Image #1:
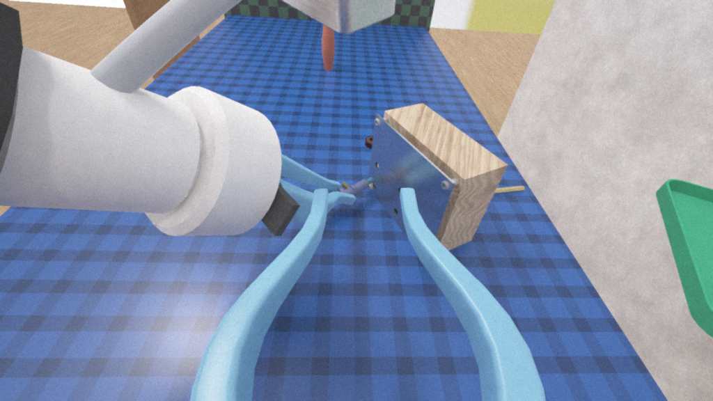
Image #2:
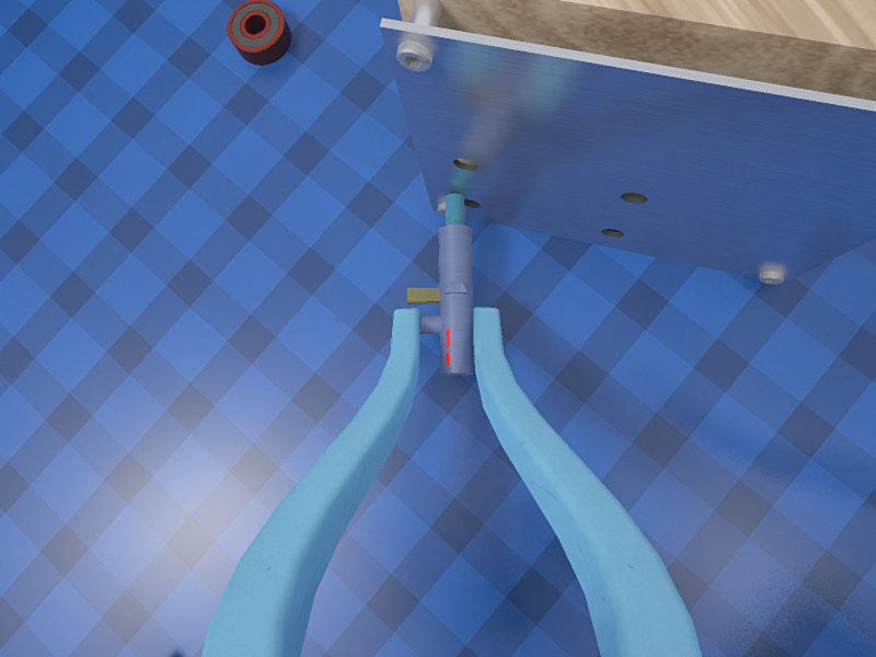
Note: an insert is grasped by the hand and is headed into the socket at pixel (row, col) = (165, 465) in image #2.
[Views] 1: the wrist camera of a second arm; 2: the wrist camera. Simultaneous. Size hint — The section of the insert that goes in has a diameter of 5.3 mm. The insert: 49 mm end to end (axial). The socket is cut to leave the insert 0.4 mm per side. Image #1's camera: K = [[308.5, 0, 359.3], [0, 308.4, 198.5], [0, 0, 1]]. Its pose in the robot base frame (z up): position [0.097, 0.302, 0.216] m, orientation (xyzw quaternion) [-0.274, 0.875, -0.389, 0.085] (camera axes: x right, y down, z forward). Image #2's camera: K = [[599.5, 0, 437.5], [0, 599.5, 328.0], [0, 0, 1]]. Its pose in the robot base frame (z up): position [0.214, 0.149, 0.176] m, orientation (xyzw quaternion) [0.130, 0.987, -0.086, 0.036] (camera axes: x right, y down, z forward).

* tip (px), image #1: [372, 179]
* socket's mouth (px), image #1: [377, 165]
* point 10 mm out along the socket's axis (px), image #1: [368, 167]
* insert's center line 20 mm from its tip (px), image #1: [357, 187]
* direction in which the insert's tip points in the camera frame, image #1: [0.73, -0.44, 0.52]
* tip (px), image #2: [454, 196]
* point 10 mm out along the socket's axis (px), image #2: [455, 203]
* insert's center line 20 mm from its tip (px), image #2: [455, 267]
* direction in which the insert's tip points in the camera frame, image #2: [-0.01, -0.99, 0.15]
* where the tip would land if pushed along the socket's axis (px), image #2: [455, 194]
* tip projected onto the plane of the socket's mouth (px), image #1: [373, 179]
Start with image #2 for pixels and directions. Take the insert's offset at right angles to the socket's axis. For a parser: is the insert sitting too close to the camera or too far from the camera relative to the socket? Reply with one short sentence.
It is too far from the camera.
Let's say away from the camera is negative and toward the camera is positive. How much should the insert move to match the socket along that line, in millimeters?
+21.1 mm
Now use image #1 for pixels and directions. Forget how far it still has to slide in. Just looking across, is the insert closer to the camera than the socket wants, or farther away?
farther away
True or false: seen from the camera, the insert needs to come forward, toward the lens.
True
